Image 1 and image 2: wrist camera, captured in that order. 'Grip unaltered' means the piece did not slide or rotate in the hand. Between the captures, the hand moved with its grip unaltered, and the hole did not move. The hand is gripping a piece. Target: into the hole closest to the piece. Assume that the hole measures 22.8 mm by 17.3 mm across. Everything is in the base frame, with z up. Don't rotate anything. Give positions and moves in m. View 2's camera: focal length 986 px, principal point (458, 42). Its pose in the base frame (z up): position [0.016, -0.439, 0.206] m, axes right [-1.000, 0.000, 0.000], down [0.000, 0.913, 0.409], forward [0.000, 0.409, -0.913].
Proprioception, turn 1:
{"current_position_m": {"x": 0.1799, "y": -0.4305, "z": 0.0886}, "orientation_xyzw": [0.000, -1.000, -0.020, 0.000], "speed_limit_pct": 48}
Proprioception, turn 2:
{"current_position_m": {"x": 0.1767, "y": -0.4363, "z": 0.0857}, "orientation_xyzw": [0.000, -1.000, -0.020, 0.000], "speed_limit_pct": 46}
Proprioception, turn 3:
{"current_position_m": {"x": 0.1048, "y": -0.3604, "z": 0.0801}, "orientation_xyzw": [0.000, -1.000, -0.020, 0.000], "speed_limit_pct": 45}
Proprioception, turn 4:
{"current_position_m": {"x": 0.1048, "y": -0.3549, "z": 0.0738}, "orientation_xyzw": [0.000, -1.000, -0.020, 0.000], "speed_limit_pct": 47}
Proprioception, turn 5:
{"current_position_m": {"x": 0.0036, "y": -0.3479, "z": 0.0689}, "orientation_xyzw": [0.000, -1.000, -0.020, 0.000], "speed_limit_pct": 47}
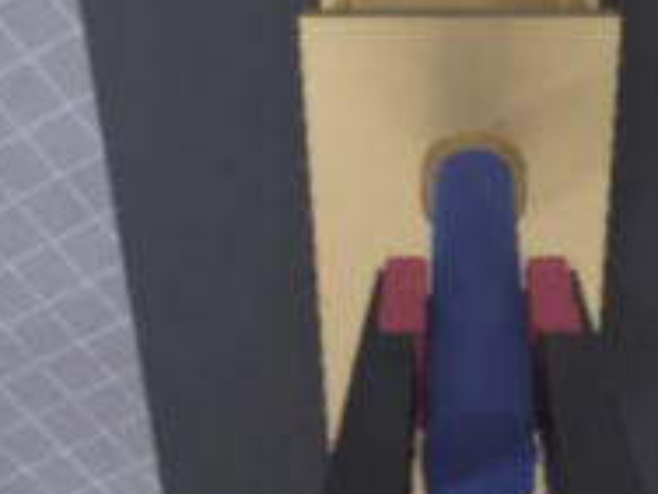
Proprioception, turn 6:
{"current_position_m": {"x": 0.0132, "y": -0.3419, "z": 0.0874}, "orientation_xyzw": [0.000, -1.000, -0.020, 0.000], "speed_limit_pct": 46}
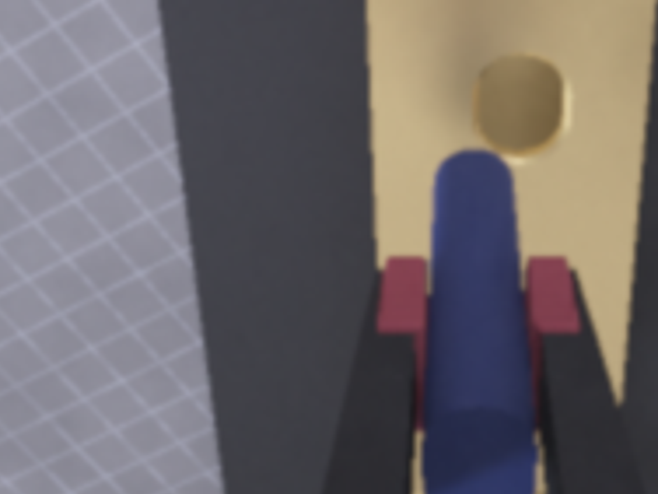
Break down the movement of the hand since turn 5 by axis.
{"x": 0.0096, "y": 0.0060, "z": 0.0185}
